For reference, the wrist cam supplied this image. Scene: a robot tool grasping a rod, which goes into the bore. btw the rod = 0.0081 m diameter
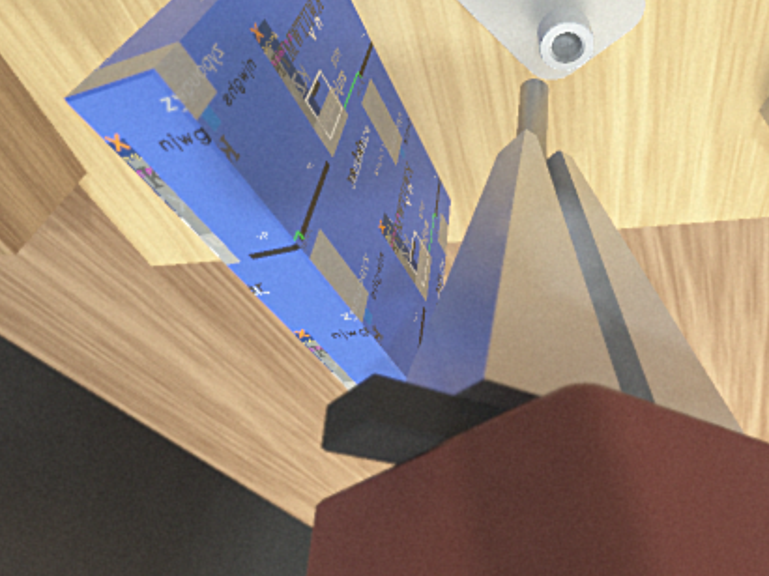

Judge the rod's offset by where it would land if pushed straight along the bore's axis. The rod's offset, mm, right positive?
-10.6 mm

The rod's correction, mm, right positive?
10.6 mm

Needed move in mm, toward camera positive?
7.6 mm

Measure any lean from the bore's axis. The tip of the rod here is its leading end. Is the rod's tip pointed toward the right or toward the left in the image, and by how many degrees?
Toward the right, 6°

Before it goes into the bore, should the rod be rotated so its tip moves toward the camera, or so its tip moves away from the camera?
It should be rotated so its tip moves away from the camera.

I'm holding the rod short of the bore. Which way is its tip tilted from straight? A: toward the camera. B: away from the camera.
A
